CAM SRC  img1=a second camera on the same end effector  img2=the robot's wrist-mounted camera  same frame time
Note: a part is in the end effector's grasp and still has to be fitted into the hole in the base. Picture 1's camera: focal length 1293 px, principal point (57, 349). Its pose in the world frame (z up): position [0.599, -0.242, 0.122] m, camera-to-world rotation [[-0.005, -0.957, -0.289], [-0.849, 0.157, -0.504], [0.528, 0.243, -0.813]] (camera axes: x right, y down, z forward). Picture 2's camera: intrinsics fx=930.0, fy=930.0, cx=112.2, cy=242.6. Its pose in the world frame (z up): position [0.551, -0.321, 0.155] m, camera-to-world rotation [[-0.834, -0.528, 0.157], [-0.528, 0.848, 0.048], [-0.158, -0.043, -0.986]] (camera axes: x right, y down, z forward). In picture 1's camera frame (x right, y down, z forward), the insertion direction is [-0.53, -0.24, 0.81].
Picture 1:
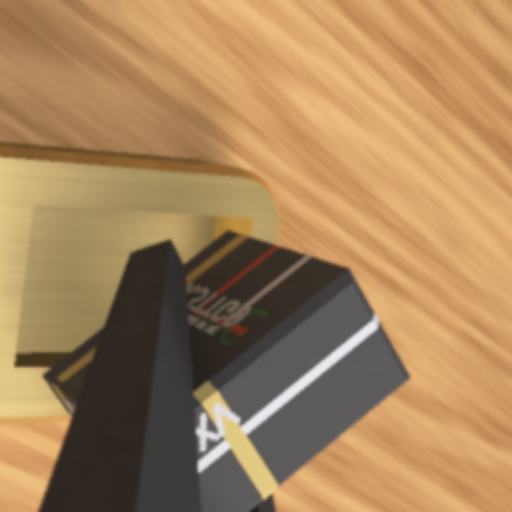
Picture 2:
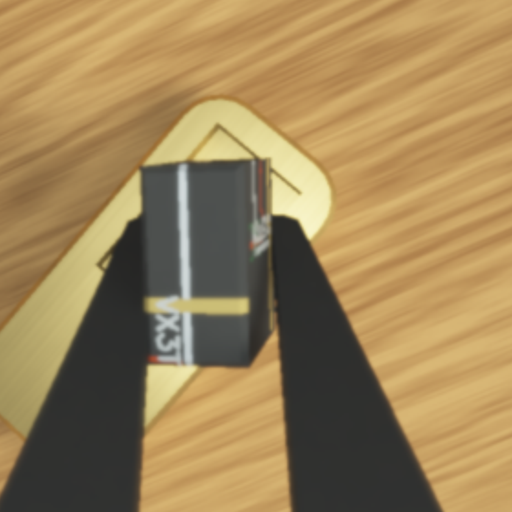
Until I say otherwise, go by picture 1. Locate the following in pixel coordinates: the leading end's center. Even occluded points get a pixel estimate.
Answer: (163, 347)
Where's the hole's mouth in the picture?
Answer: (138, 290)
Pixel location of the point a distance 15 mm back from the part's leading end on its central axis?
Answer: (225, 381)
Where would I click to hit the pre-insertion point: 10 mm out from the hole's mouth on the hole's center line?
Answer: (194, 309)
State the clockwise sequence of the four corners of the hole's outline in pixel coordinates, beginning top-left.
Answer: (33, 205), (253, 218), (230, 363), (13, 368)
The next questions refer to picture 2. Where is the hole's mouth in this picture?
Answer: (197, 229)
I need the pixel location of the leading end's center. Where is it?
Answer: (229, 244)
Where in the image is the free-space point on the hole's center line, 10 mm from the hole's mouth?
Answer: (192, 225)
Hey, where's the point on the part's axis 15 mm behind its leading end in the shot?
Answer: (210, 256)
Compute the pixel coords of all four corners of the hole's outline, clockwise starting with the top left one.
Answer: (217, 121), (302, 192), (176, 337), (94, 265)
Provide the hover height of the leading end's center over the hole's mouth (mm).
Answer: 3.8
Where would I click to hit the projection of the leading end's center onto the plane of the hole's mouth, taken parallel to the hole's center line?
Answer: (230, 245)
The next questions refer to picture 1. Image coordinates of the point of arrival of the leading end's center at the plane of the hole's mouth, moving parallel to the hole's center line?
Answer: (142, 338)
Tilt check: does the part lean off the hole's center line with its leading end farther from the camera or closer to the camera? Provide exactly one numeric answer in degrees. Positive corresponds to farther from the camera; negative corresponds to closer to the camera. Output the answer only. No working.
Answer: 12
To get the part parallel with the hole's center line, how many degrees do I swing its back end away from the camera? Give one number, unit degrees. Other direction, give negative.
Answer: 12
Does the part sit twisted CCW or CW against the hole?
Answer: It sits twisted 41° CCW.
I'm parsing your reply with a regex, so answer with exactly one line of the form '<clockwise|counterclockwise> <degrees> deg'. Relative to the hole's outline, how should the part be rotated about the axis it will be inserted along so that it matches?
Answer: clockwise 41 deg
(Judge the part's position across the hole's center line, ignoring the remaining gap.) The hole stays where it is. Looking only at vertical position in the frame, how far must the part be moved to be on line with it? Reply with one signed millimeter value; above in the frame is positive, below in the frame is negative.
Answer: +4.9 mm
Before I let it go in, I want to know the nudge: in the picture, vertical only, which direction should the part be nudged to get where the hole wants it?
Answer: Up
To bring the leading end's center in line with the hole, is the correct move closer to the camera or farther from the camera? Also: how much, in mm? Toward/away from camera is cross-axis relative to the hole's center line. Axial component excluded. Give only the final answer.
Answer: 3.0 mm closer
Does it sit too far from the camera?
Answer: Yes.
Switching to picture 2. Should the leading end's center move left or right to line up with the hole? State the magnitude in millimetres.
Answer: 5.2 mm left
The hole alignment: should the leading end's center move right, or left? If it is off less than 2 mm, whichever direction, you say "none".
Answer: left
